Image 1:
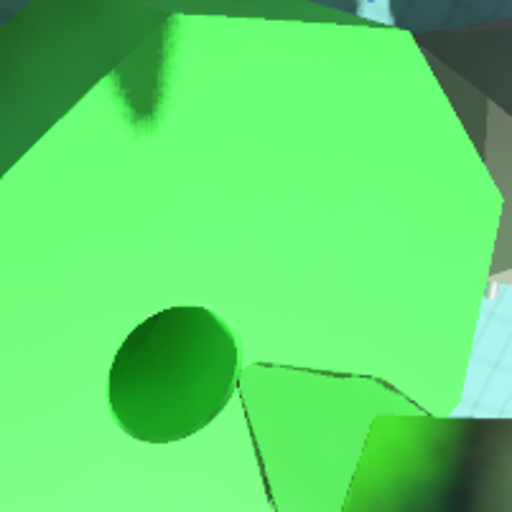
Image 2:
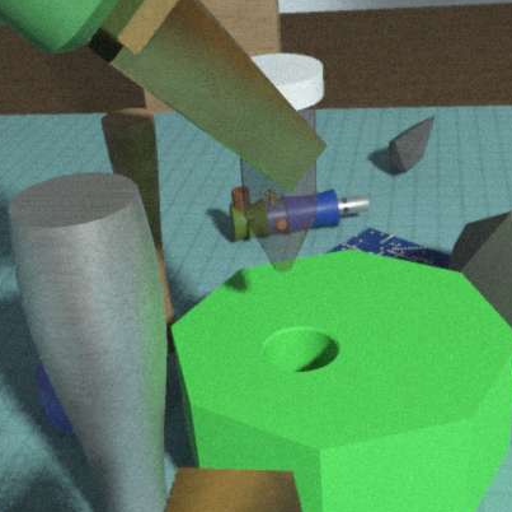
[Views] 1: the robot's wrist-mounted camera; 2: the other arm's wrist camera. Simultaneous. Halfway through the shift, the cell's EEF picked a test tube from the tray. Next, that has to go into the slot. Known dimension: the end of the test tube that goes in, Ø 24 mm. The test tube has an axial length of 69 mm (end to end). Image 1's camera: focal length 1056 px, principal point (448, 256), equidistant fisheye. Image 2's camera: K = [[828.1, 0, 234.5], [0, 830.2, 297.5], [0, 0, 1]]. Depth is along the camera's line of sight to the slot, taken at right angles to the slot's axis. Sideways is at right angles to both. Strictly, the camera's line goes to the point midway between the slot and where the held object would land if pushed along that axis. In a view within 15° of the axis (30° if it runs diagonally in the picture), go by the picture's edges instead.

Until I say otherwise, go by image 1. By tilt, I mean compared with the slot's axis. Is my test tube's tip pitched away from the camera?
No.
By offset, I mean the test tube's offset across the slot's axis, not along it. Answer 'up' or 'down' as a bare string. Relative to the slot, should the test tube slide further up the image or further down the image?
down
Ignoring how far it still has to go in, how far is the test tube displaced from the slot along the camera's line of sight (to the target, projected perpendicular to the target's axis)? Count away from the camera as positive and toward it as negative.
-9.4 mm
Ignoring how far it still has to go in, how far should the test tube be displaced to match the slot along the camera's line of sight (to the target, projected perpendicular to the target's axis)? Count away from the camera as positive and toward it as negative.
+9.4 mm
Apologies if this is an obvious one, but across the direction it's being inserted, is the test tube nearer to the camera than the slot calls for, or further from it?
nearer
